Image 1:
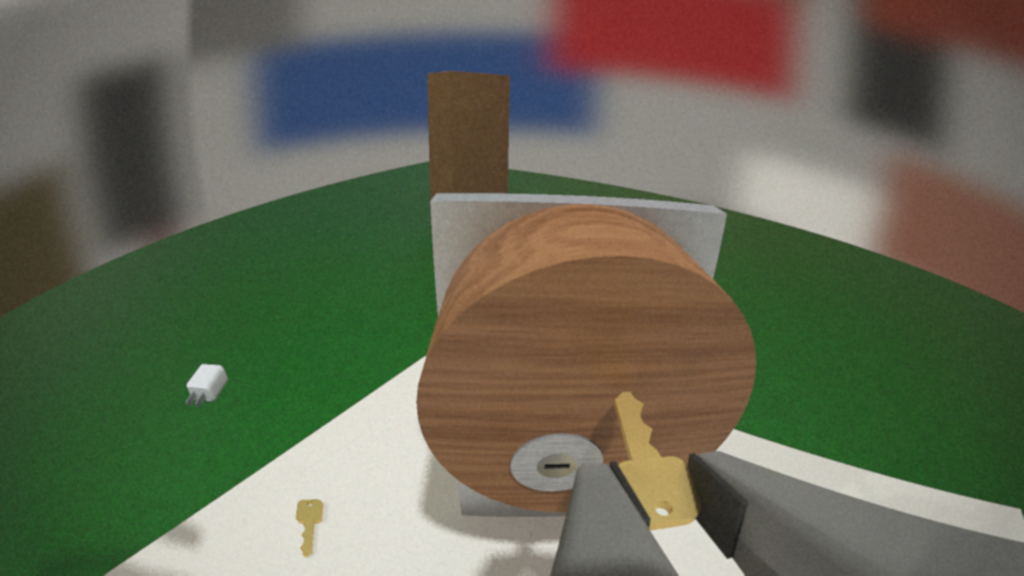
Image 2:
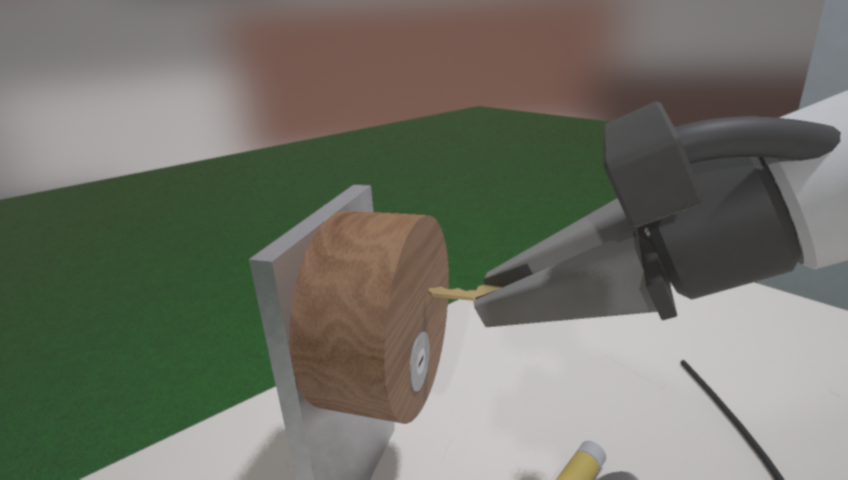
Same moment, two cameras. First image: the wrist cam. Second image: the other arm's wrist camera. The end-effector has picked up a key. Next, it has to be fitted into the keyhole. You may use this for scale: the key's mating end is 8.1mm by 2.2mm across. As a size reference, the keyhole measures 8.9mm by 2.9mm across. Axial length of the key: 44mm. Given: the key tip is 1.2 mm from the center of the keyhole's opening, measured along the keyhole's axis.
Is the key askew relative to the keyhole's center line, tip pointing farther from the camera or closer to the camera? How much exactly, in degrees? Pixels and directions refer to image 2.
0.0°
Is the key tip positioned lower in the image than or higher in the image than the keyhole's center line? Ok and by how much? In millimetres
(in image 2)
higher, 38 mm
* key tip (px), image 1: (625, 394)
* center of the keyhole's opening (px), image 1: (557, 466)
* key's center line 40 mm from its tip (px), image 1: (661, 509)
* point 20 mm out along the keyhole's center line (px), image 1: (561, 514)
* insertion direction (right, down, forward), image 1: [0.00, -0.45, 0.89]
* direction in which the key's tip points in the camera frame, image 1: [0.00, -0.45, 0.89]
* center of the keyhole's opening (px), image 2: (420, 361)
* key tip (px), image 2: (429, 290)
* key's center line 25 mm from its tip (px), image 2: (474, 295)
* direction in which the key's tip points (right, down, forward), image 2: [-0.95, -0.08, 0.29]
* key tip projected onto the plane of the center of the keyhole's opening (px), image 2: (426, 290)
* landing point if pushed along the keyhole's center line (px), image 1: (624, 391)
